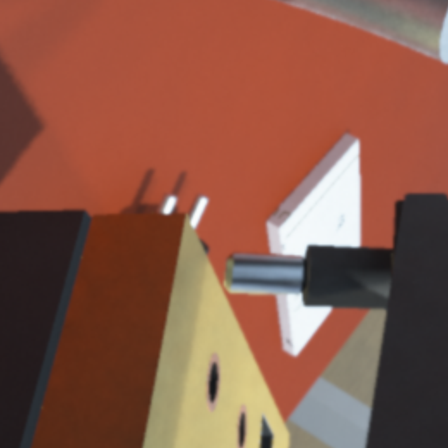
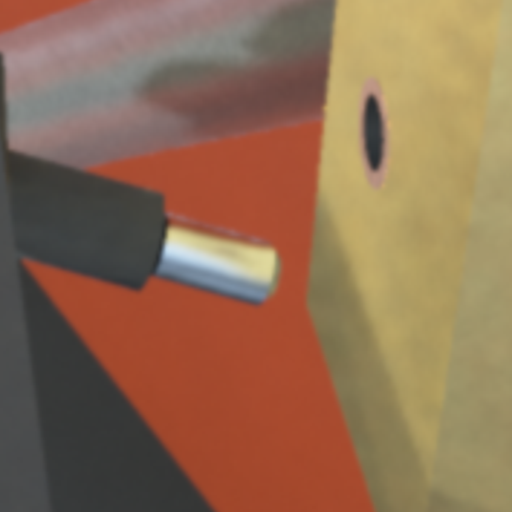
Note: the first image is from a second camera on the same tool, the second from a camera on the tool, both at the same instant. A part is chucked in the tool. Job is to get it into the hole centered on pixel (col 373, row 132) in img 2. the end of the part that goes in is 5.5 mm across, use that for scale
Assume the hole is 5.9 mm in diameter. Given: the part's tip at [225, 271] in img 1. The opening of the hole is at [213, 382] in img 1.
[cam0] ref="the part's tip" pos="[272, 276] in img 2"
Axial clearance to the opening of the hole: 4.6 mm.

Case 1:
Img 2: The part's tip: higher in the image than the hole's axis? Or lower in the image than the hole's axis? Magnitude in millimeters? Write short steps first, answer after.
Tip at [272, 276], hole at [373, 132]
Gap along the axis ≈ 4.6 mm
Pushed straight in, it lands at [326, 277]
Its miss has a component of 145.4 px toward the bottom of the picture
Scale that way ≈ 12.71 px/mm
Offset = 145.4 / 12.71 = 11.4 mm
Final answer: lower, 11.4 mm
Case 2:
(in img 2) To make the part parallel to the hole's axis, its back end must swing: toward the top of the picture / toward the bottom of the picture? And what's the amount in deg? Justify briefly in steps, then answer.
Tip at [272, 276]
20 mm back along its center line: [48, 212]
If it were straight, that would be at [39, 273]
The difference has a component of 61.0 px toward the top of the picture
At about 11.91 px/mm, that's 61.0 / 11.91 = 5.1 mm
Its back end leans asin(5.1 / 20) = 15° that way, so its tip points toward the bottom of the picture
Final answer: down, 15°
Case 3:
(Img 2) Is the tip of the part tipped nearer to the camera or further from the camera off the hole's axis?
further
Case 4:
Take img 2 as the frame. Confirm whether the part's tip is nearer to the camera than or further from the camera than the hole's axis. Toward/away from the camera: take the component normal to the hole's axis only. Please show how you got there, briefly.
Img 2: tip at [272, 276], hole at [373, 132]
Img 1: tip at [225, 271], hole at [213, 382]
Let g be the gap along the axis, d the offset away from img 2's camera, and s the offset downward in img 2
s ≈ 11.4 mm
In img 2 it looks 8.9 mm out along the axis: 0.97 g + 0.26 d - 0.01 s = 8.9
In img 1 it looks -14.2 mm across the axis (down is positive): -0.97 d + 0.26 s = -14.2
Solving: g = 4.5 mm, d = 17.7 mm
Final answer: further
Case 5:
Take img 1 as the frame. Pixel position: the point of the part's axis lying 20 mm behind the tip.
[368, 277]
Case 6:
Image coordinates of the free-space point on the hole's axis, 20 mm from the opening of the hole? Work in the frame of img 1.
[347, 379]
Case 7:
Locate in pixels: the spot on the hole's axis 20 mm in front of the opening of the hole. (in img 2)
[107, 129]
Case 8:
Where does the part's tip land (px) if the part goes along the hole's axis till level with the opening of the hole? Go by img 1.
[192, 272]
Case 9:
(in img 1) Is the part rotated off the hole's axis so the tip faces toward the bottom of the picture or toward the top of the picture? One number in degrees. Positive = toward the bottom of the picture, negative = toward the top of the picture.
-2
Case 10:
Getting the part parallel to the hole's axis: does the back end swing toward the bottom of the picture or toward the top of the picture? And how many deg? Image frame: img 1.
up, 2°
